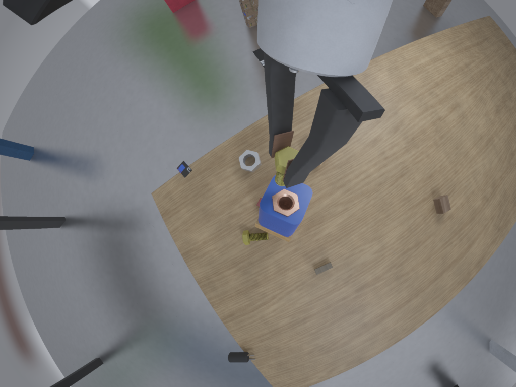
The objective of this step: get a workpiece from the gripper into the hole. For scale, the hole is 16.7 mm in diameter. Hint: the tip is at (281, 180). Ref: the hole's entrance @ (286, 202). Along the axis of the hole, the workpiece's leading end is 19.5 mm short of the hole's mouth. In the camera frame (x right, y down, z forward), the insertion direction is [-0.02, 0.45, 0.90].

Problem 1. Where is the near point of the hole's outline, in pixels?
(284, 208)
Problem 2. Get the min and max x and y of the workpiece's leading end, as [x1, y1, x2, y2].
[275, 174, 287, 186]
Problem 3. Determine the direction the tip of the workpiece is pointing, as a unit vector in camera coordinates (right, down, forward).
[-0.06, 0.37, 0.93]
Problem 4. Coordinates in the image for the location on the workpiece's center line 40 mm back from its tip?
(288, 162)
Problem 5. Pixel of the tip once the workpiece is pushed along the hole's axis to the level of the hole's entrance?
(279, 188)
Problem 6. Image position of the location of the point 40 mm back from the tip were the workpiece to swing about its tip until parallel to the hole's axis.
(286, 159)
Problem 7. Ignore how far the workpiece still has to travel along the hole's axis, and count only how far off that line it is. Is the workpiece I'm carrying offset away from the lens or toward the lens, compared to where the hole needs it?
It's offset away from the lens.
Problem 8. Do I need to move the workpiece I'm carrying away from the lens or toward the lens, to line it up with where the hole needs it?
I need to move it toward the lens.
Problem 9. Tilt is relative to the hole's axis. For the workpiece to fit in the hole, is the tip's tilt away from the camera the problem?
Yes
